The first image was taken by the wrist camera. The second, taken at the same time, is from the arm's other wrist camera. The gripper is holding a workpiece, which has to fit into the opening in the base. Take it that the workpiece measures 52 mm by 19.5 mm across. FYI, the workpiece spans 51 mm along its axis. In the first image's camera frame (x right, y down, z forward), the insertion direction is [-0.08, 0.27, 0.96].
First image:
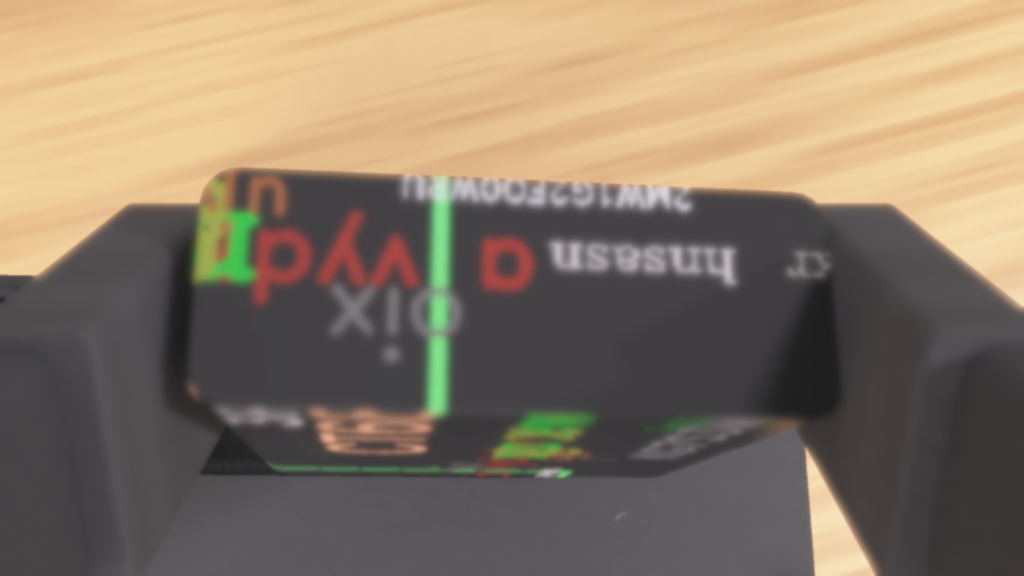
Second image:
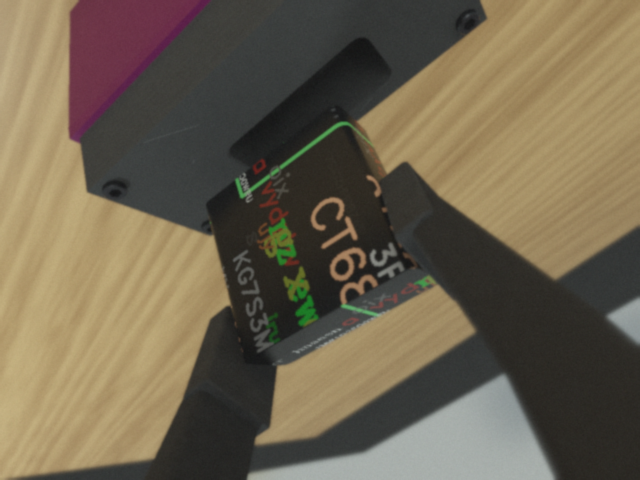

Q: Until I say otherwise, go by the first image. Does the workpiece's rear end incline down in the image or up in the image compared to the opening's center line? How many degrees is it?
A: 0 degrees
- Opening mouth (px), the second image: (309, 113)
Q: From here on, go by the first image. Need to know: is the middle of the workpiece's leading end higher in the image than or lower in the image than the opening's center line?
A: Lower
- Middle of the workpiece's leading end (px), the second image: (284, 169)
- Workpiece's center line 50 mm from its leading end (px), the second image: (338, 319)
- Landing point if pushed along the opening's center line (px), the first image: (470, 414)
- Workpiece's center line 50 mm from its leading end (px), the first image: (524, 297)
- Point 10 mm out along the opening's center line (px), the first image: (364, 386)
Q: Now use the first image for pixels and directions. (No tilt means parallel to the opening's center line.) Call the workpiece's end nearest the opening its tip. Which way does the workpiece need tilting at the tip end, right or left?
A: Right
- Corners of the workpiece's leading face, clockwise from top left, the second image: (201, 205), (335, 101), (369, 133), (244, 223)
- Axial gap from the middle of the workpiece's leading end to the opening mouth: 13.4 mm
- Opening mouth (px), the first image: (368, 398)
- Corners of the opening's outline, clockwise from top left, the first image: (179, 320), (558, 327), (560, 477), (165, 474)
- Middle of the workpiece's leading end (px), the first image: (474, 399)
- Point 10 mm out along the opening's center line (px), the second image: (320, 136)
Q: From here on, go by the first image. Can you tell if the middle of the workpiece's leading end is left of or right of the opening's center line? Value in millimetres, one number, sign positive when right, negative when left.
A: 14.3
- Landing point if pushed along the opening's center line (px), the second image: (271, 138)
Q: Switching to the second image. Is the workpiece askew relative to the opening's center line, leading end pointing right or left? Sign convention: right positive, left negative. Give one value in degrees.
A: 2
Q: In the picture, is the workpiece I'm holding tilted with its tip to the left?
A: No
